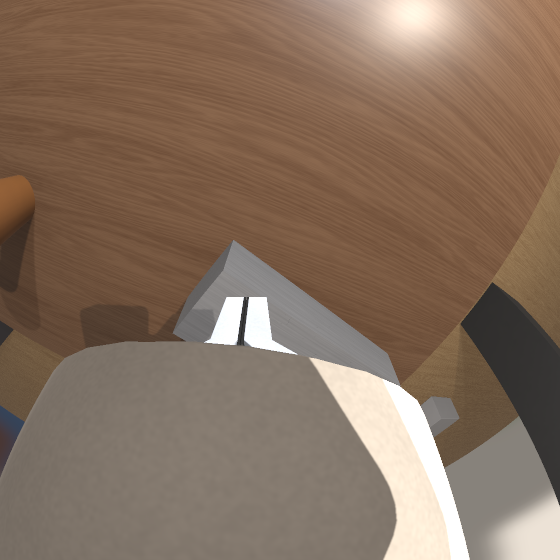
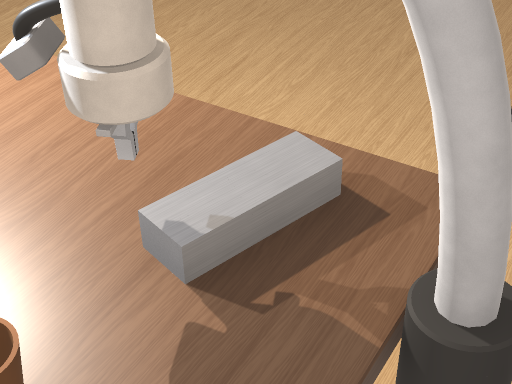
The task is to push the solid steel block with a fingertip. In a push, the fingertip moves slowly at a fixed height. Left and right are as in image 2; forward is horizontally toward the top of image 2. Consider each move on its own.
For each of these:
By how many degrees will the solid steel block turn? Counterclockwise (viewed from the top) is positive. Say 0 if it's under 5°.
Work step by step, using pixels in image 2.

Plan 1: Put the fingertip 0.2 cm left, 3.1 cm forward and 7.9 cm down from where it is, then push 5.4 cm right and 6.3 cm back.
Center of mass: (244, 201)
Path: (140, 206) to (195, 251)
Looking along the push, its line passes 6.4 cm right of the center of mass.
Pushing on the right turns it counterclockwise.
Answer: 29

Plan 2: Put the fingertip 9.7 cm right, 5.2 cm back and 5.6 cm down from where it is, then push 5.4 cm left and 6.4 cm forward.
Center of mass: (244, 201)
Path: (248, 246) to (186, 198)
Looking along the push, its line passes 4.2 cm left of the center of mass.
Pushing on the left turns it clockwise.
Answer: -38

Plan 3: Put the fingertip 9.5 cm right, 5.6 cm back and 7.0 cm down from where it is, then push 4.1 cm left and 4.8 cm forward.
Center of mass: (244, 201)
Path: (246, 262) to (199, 225)
Looking along the push, its line passes 4.6 cm left of the center of mass.
Pushing on the left turns it clockwise.
Answer: -27
